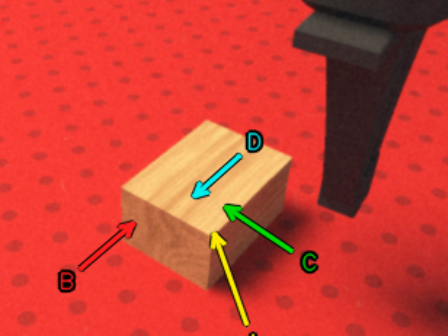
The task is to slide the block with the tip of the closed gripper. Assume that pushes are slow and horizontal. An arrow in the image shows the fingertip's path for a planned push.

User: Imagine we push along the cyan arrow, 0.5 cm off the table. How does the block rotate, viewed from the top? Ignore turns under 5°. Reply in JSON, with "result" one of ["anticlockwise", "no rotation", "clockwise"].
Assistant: {"result": "anticlockwise"}
